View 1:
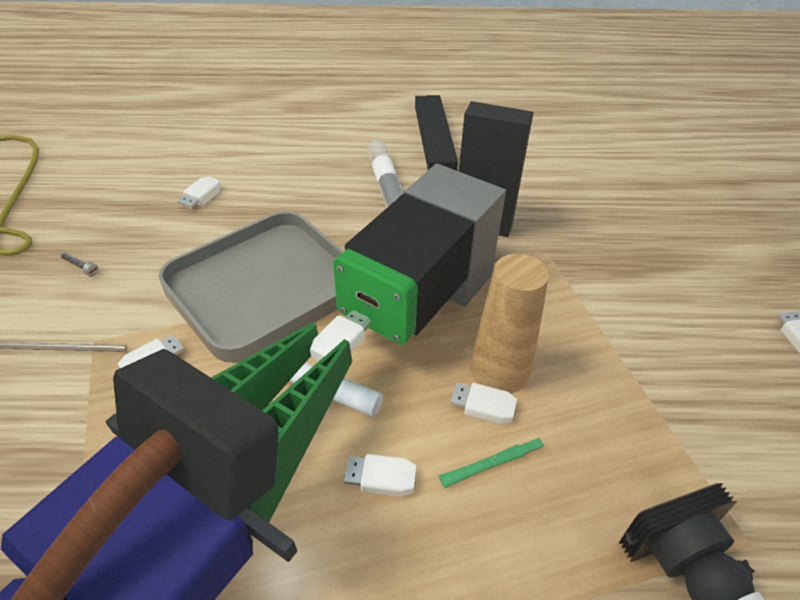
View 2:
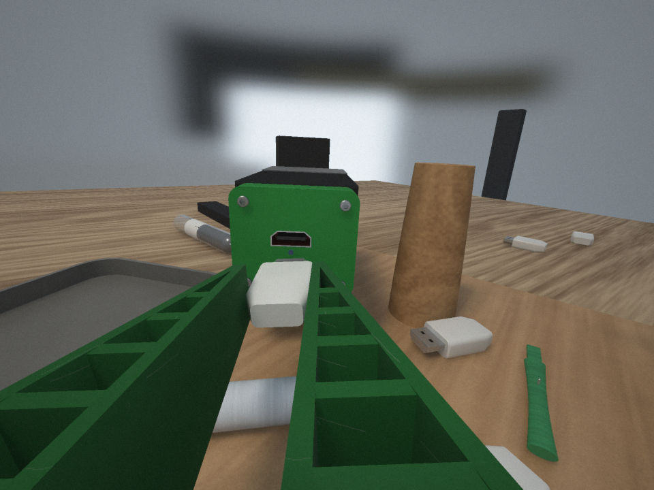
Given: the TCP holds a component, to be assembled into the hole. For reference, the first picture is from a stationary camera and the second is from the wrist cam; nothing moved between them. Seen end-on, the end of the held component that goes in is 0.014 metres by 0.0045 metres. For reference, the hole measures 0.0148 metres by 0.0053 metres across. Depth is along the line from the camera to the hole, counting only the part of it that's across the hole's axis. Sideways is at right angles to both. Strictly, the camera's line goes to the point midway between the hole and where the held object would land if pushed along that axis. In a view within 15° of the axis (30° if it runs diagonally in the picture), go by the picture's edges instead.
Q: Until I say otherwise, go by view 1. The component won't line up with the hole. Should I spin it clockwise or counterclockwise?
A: Spin it 4° clockwise.
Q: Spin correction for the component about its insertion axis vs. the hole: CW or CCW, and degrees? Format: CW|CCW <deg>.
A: CW 4
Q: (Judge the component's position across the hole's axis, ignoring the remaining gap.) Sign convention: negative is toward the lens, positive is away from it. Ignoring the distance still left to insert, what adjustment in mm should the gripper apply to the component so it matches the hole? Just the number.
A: -6.2
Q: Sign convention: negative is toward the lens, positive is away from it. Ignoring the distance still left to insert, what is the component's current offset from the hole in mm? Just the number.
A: 6.2
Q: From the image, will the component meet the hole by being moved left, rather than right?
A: Yes
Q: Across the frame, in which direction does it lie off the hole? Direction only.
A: right
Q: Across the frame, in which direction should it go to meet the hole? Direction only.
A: left
